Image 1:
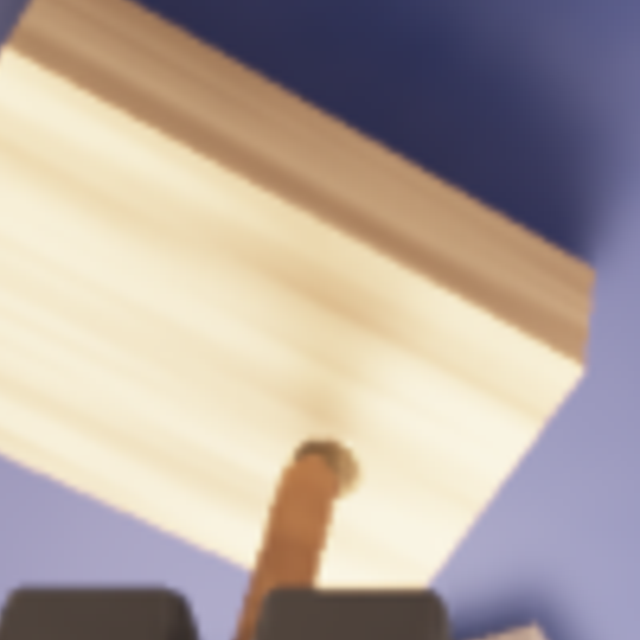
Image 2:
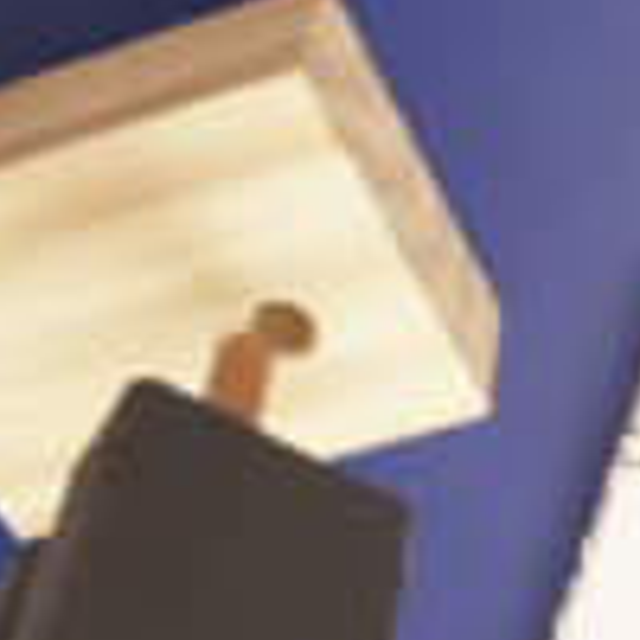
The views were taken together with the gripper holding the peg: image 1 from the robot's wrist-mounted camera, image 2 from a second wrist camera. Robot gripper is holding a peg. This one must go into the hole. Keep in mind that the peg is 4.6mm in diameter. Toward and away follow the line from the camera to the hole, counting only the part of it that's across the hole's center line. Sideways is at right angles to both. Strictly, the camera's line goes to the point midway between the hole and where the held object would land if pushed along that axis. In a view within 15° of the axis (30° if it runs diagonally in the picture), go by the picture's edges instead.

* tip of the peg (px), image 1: (315,462)
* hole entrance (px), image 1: (324,468)
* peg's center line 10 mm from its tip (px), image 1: (292,546)
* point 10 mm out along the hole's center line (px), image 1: (303,551)
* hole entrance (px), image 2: (280,331)
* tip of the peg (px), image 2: (251,334)
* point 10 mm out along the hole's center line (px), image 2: (260,414)
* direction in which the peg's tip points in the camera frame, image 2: [0.00, -0.73, 0.69]
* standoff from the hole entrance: 2.0 mm
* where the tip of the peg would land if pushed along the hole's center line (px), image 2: (255,318)
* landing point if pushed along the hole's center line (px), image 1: (319,446)
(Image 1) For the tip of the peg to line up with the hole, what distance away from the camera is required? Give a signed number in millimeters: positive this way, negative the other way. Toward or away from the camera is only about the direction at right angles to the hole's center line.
+2.0
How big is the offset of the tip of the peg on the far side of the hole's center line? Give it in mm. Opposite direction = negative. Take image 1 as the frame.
-2.0
